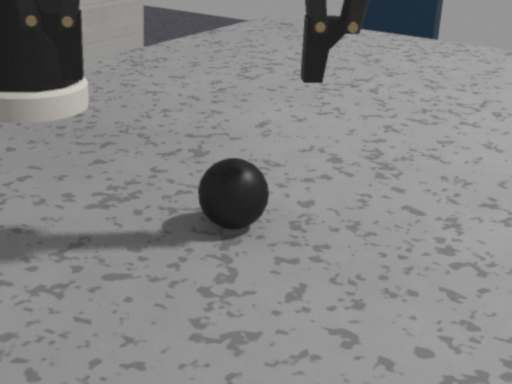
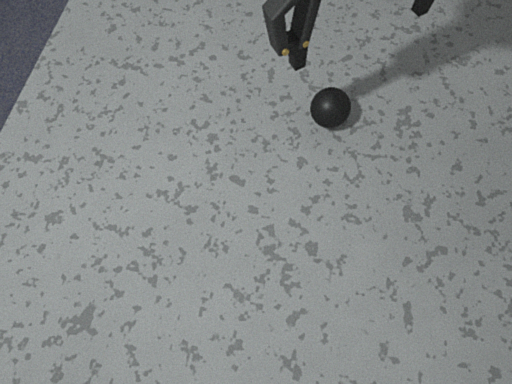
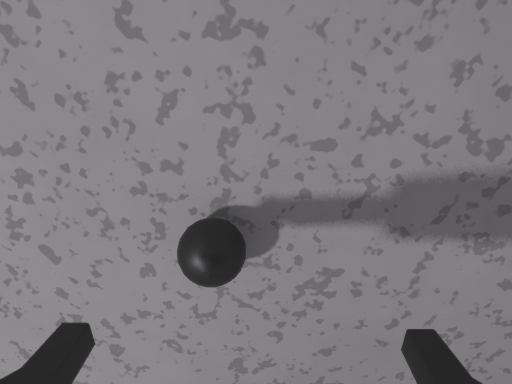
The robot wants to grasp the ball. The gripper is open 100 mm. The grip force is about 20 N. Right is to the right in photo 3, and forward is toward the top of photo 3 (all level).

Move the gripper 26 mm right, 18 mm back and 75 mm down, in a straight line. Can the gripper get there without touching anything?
No

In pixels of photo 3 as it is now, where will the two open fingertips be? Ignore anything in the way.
(211, 247) and (387, 250)

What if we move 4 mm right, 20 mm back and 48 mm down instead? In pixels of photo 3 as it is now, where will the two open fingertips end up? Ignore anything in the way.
(159, 282) and (361, 285)

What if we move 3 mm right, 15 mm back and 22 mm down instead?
(136, 314) and (381, 319)

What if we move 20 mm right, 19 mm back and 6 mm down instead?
(166, 359) and (442, 364)

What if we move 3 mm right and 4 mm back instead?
(103, 343) and (409, 349)

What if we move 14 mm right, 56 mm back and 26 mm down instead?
(175, 372) and (386, 377)

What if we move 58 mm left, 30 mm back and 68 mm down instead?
(63, 270) and (238, 273)

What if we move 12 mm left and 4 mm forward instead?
(54, 325) and (369, 330)

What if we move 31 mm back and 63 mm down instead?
(162, 279) and (343, 282)
